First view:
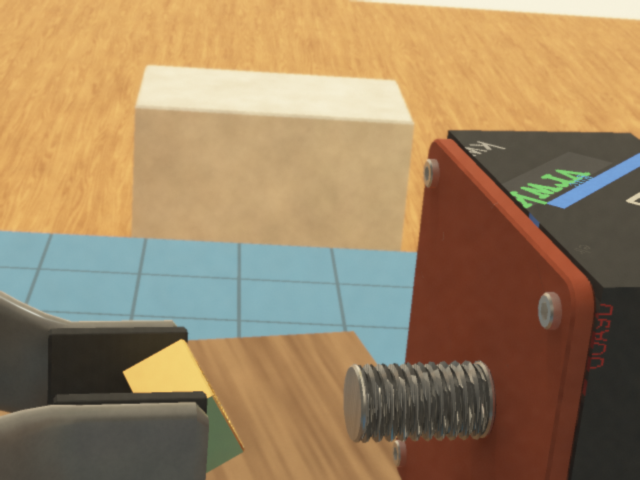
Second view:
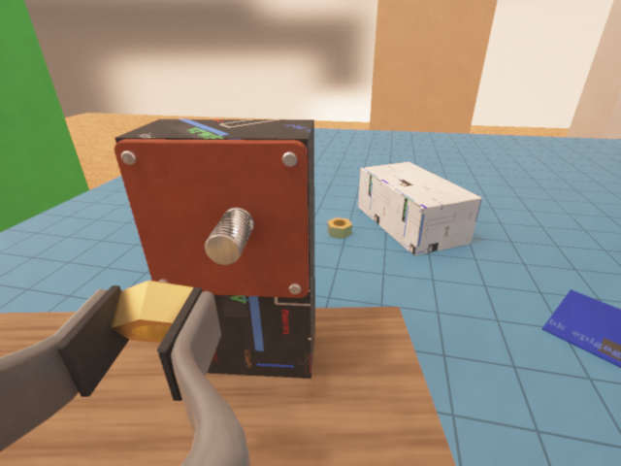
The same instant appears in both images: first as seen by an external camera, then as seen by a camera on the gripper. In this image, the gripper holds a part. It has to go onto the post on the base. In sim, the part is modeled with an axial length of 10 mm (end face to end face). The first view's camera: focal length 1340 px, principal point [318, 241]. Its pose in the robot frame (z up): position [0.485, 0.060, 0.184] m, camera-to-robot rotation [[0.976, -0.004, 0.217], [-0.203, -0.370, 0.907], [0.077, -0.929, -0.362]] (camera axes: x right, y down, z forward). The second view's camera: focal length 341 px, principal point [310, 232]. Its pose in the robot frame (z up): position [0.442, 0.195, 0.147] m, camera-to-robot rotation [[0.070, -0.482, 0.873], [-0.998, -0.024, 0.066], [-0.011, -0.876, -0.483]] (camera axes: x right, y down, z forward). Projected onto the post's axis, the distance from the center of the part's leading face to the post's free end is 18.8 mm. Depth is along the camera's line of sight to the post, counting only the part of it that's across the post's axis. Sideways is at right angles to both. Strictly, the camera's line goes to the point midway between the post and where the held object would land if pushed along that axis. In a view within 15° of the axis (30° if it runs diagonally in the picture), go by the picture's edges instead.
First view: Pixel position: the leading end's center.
[214, 394]

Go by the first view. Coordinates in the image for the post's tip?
[351, 403]

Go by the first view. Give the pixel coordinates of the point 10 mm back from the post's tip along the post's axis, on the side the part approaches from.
[285, 405]

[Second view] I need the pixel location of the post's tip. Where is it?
[222, 250]

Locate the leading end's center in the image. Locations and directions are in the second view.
[165, 296]

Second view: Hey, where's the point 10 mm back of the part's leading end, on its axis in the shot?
[158, 332]

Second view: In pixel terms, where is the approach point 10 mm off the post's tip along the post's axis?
[212, 268]

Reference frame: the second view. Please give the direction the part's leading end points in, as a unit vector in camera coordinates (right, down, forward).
[-0.04, -0.84, 0.54]

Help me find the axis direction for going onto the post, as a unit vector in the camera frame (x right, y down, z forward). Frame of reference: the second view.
[0.07, -0.48, 0.87]

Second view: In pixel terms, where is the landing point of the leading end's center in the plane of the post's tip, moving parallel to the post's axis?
[190, 259]

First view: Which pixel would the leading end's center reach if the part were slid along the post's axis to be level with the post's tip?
[333, 391]

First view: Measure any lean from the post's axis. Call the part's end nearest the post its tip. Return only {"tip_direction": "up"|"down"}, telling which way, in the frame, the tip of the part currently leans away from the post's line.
{"tip_direction": "up"}

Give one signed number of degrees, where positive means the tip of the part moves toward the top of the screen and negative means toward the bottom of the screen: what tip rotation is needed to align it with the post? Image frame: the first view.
-28

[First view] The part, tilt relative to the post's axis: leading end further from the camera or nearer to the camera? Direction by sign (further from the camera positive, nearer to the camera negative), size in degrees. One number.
-9

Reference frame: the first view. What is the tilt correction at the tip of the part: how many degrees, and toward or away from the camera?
9° away from the camera

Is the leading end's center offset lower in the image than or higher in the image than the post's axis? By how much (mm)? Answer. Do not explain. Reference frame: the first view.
2.0 mm higher

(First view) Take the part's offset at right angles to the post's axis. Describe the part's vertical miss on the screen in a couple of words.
Too far up

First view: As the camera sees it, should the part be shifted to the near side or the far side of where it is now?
the near side

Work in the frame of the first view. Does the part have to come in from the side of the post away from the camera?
Yes

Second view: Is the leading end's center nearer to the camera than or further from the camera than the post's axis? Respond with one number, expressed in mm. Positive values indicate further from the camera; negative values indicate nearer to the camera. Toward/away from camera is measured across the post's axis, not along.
9.5

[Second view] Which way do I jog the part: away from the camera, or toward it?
toward

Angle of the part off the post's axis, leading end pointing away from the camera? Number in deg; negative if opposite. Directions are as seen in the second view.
-21

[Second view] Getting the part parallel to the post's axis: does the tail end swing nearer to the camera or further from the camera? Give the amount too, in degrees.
21° nearer
